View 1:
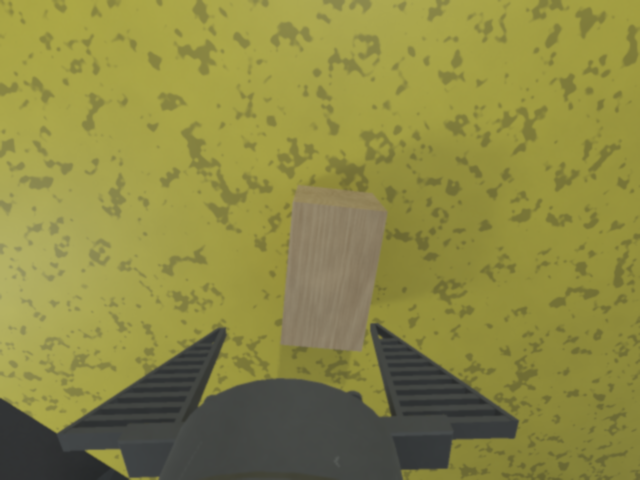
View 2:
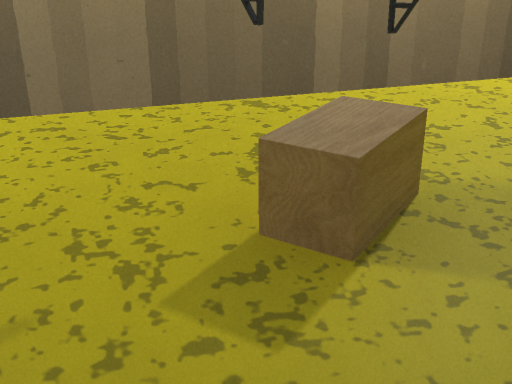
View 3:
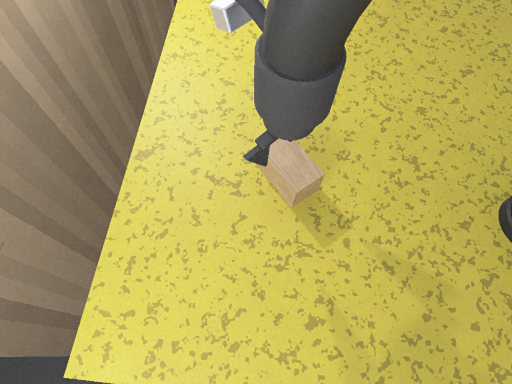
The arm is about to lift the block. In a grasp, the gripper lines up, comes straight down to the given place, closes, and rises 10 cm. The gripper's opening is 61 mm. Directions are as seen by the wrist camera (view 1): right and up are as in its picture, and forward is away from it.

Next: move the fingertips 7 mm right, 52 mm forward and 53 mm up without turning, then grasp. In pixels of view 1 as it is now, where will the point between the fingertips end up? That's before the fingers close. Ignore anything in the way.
(315, 213)

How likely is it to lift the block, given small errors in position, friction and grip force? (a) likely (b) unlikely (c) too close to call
b

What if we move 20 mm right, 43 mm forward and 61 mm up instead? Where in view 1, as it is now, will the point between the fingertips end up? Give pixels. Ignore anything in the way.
(339, 198)

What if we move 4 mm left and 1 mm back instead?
(289, 329)

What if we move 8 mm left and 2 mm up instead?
(279, 324)

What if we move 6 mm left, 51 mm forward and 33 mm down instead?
(294, 362)

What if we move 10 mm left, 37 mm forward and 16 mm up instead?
(284, 280)

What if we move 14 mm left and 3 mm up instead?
(266, 323)
